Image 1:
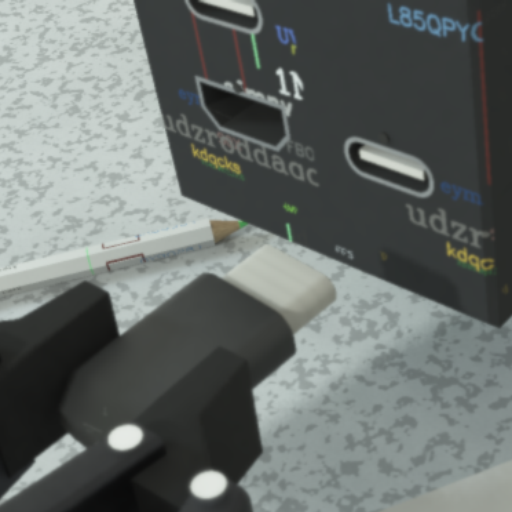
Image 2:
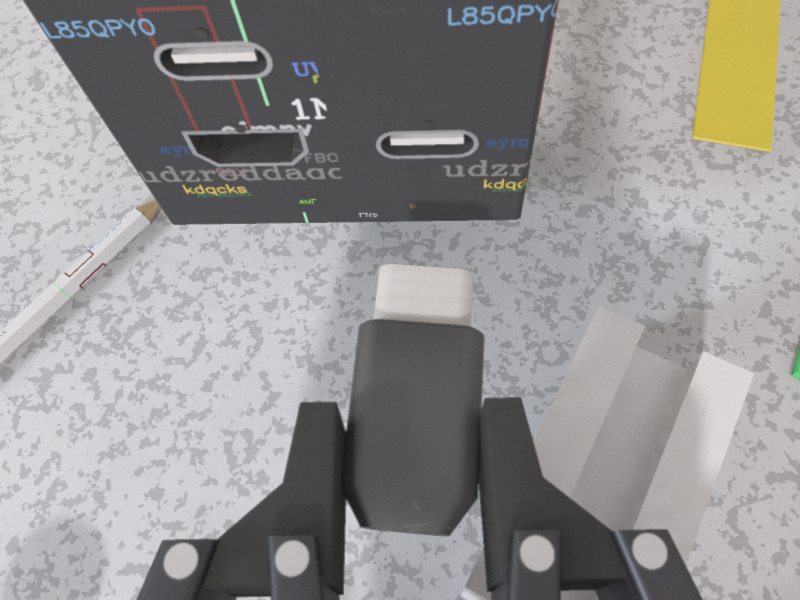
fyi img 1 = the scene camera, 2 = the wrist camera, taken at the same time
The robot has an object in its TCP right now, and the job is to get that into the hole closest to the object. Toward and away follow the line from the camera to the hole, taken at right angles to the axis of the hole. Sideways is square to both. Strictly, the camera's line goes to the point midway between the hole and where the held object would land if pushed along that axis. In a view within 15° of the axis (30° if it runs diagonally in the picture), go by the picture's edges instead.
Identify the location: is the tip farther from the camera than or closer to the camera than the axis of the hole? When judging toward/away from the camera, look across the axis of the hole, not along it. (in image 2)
Farther

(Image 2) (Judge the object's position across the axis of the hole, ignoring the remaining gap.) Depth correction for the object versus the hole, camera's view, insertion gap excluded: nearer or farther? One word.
nearer

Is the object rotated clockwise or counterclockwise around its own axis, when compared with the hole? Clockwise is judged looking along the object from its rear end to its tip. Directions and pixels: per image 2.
Clockwise

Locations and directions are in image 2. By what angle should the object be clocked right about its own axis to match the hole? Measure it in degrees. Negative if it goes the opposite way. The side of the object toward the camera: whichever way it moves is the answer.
-2

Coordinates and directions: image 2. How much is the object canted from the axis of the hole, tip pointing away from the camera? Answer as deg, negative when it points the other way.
-3

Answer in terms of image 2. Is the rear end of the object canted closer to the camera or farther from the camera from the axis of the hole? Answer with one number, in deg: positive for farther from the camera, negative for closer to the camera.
3

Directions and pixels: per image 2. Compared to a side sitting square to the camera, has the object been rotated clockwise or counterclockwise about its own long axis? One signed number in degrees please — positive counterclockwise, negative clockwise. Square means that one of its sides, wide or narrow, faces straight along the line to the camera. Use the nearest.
1

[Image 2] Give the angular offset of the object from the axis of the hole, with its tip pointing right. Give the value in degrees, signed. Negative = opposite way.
4

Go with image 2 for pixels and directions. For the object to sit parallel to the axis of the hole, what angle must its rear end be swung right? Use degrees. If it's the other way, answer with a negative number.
4
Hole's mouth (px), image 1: [388, 166]
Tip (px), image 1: [299, 271]
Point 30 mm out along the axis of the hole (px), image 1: [270, 259]
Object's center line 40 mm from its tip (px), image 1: [115, 418]
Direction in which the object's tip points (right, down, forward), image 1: [0.69, -0.57, 0.44]
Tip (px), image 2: [426, 272]
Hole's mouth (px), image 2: [427, 144]
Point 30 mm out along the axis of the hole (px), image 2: [426, 283]
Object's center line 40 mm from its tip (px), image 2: [408, 496]
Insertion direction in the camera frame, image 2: [0.02, -0.90, 0.44]
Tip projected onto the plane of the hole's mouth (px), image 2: [427, 165]
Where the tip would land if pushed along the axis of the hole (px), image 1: [391, 197]
